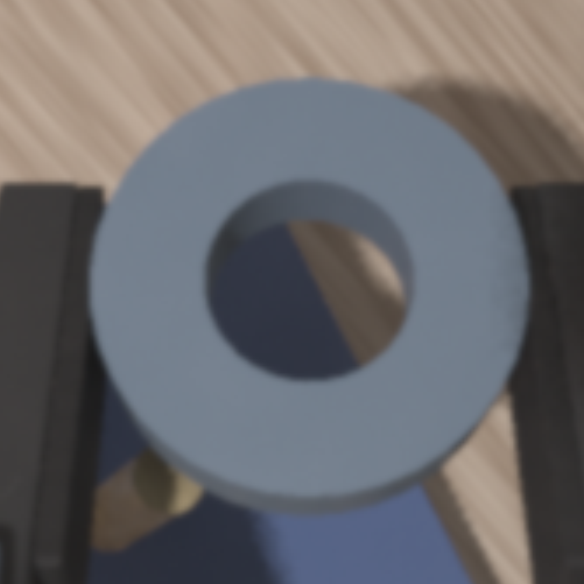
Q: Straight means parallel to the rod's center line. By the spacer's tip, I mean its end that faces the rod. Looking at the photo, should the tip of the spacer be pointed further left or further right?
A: It should be pointed further left.
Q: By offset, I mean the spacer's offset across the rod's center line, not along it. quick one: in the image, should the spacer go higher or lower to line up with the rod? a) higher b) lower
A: b
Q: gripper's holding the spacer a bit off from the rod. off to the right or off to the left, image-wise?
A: to the right
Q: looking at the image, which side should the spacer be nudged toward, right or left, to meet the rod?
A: left
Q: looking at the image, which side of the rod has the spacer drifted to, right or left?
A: right
